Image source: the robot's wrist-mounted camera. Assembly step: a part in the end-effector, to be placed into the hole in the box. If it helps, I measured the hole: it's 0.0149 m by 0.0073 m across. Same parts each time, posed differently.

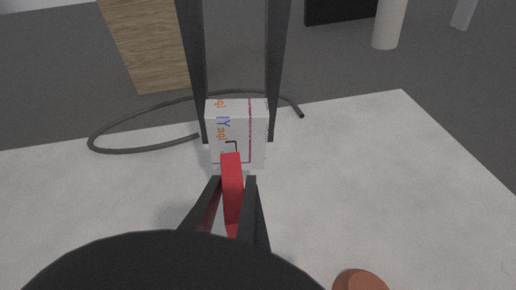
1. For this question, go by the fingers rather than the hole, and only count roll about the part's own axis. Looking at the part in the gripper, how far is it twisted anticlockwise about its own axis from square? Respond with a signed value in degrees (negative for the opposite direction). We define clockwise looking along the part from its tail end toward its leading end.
0

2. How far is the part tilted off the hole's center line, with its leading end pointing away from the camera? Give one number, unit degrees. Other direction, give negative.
1

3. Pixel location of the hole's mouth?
(231, 148)

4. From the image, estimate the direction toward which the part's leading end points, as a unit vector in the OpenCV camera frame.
[-0.14, -0.75, 0.65]

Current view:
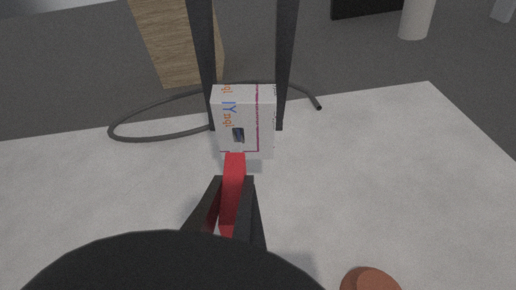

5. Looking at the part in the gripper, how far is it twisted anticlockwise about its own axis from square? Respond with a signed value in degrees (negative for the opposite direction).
0

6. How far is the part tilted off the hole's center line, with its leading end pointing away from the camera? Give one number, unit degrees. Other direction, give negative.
0

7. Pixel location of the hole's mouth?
(238, 135)

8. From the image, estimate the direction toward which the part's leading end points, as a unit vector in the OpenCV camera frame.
[0.01, -0.77, 0.64]

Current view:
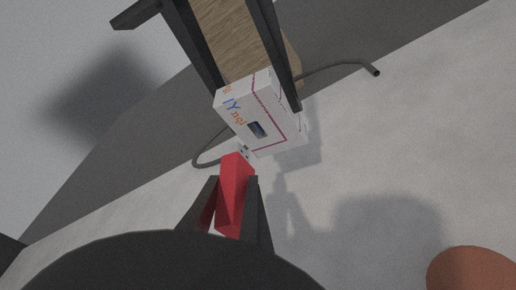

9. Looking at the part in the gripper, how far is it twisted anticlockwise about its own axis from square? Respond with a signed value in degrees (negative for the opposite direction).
26

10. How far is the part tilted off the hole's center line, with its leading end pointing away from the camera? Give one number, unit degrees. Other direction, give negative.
-1

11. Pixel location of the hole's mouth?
(257, 130)

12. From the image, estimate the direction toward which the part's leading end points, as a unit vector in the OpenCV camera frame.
[0.01, -0.77, 0.64]
